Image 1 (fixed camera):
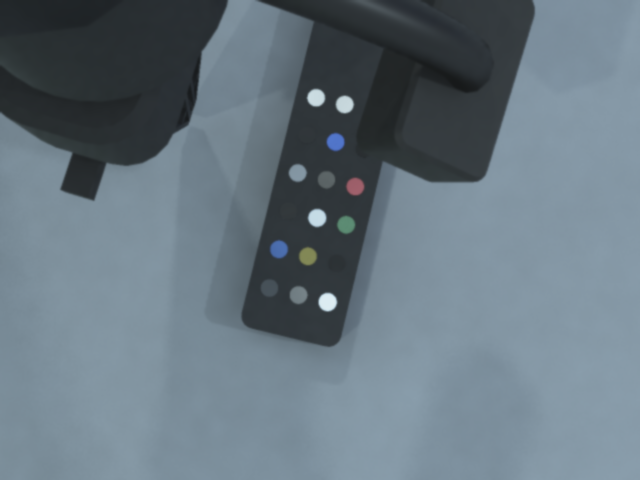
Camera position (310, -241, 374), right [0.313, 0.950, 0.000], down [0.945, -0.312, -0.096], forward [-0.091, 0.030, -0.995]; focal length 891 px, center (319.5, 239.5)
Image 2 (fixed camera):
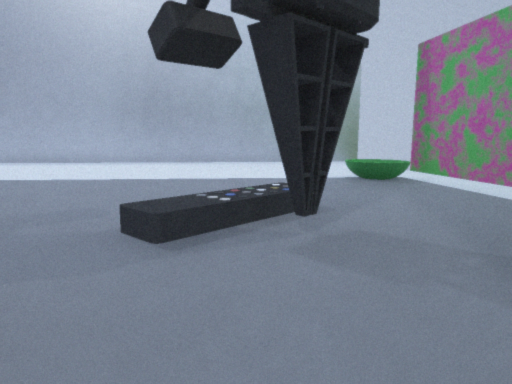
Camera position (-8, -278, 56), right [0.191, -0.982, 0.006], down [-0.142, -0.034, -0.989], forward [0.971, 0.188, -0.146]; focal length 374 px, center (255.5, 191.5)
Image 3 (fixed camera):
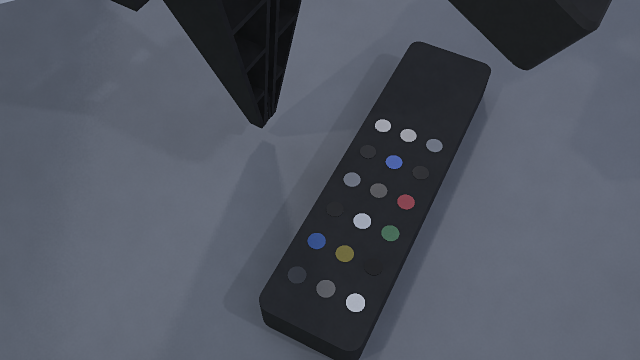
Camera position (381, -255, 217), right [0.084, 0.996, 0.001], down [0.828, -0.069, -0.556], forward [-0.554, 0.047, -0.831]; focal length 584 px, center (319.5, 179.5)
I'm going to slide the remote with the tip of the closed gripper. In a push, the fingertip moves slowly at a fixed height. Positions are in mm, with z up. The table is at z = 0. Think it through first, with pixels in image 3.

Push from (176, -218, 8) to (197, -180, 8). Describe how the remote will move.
Center of mass: (388, 180)
Path: (359, 66) to (443, 94)
Looking along the push, its line passes 58 mm left of the center of mass.
Pushing on the left turns it clockwise.
Answer: It slides, and turns clockwise by about 15° (seen from above).
